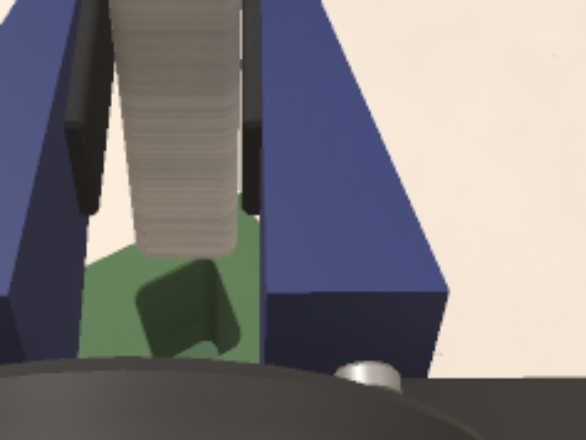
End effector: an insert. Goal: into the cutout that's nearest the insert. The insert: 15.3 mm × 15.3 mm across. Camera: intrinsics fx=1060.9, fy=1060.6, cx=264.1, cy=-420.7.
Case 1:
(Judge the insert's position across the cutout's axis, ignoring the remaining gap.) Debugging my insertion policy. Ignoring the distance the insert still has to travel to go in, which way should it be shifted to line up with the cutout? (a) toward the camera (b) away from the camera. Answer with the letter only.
a
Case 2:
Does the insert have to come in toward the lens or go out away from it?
in
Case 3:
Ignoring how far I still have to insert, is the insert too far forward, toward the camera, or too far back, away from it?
It's too far back.
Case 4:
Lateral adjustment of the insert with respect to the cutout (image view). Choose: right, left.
Left
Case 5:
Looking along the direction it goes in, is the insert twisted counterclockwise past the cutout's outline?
No.
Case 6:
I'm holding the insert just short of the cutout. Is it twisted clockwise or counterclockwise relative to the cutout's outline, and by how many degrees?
Clockwise, 24 degrees.
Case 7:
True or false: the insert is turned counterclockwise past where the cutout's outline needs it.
False
